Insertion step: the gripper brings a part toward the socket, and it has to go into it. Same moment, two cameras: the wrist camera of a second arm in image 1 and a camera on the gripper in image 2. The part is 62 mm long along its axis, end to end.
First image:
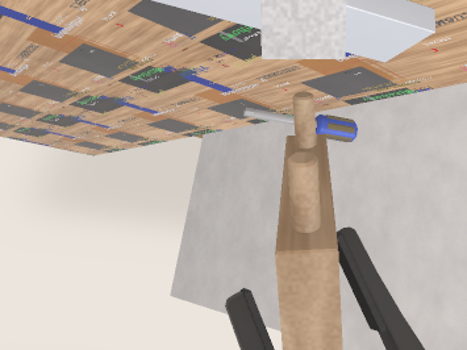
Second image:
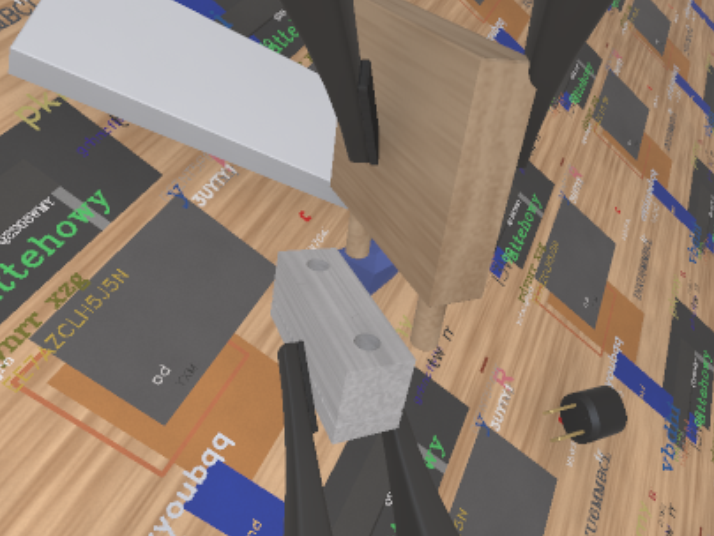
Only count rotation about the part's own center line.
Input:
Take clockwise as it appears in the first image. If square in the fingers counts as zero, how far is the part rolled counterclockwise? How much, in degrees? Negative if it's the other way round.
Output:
-30
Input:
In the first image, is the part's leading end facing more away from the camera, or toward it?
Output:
Toward
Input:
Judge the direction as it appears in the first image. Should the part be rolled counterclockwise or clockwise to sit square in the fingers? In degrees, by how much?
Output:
30 degrees counterclockwise
